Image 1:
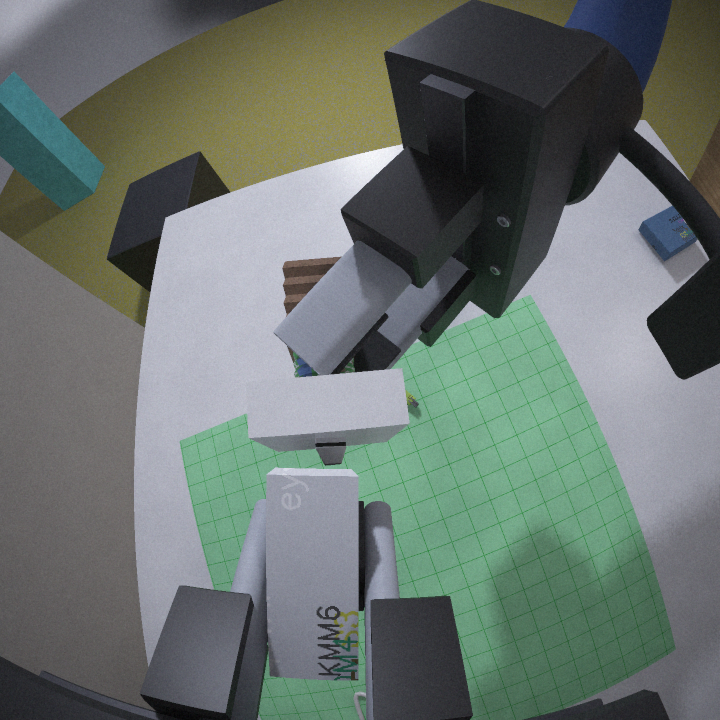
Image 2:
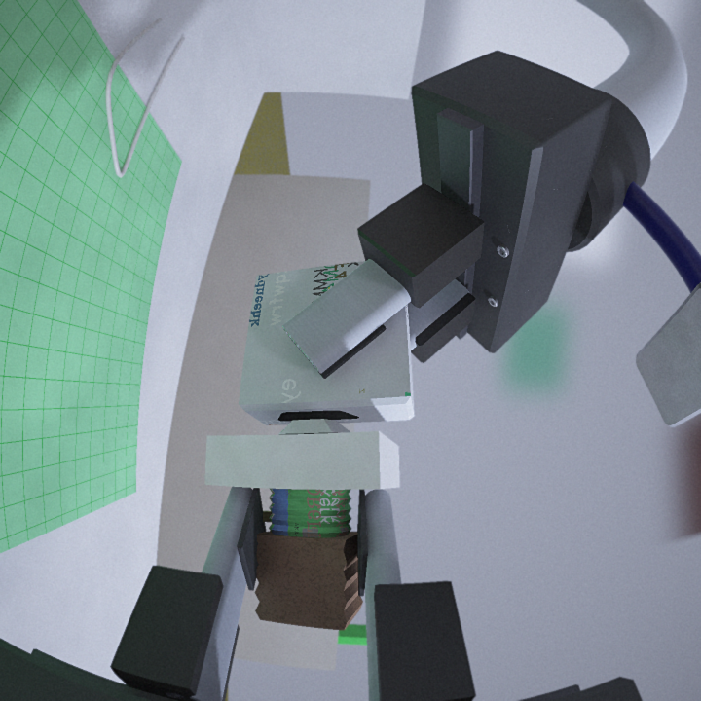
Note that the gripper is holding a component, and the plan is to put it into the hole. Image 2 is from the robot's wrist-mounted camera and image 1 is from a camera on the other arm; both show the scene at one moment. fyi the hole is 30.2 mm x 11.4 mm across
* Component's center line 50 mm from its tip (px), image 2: [310, 566]
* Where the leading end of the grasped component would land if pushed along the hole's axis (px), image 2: [310, 414]
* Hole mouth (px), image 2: [314, 415]
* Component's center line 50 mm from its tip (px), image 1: [320, 322]
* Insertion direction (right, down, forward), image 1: [0.00, 0.96, -0.29]
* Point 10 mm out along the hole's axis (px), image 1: [327, 440]
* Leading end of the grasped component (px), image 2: [310, 420]
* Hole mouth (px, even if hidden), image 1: [327, 470]
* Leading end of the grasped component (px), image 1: [333, 464]
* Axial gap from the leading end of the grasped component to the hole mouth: 2.3 mm
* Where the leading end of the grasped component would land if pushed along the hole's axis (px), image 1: [333, 471]

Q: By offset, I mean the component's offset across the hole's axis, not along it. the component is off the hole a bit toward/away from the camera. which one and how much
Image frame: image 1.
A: away, 0.6 mm

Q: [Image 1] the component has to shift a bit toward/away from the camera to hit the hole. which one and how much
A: toward, 0.6 mm

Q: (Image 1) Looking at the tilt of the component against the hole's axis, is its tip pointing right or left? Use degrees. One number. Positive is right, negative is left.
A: 6

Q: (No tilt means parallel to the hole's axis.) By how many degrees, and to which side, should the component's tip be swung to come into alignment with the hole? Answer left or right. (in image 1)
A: 6 degrees, left

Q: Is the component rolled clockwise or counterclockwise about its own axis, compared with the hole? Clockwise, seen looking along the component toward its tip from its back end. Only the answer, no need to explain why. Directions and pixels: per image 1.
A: Counterclockwise

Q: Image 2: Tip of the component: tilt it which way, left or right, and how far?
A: 2° to the right

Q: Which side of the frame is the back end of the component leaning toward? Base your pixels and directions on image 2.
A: Right

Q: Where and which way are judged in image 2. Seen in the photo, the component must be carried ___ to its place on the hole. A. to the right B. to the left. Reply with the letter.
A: A
